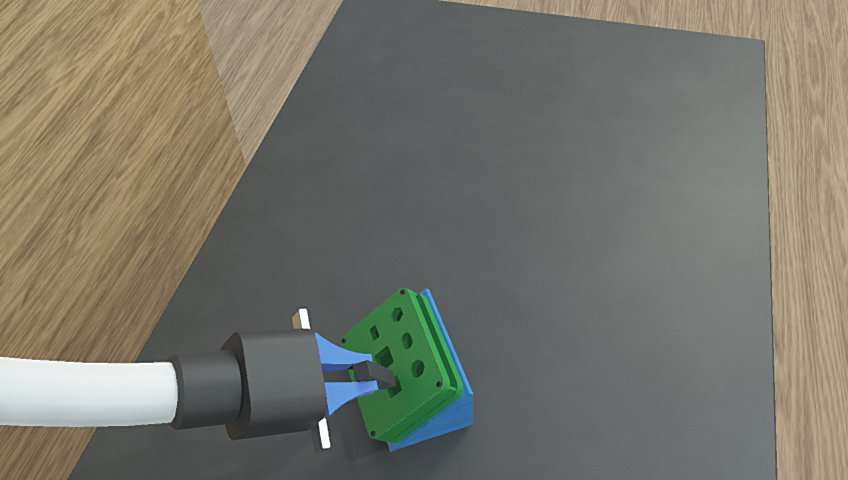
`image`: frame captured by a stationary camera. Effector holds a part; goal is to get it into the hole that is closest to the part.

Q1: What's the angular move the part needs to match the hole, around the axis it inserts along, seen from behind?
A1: 14 degrees counterclockwise
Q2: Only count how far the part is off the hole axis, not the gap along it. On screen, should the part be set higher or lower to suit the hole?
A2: lower
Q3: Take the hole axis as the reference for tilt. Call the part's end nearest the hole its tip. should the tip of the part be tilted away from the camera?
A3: no
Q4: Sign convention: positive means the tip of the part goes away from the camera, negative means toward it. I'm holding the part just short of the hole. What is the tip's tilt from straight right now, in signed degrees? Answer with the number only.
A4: 22
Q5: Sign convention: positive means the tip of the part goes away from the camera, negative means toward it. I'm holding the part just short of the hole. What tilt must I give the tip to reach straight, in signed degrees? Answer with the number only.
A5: -22
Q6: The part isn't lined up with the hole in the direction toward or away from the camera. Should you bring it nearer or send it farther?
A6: Nearer
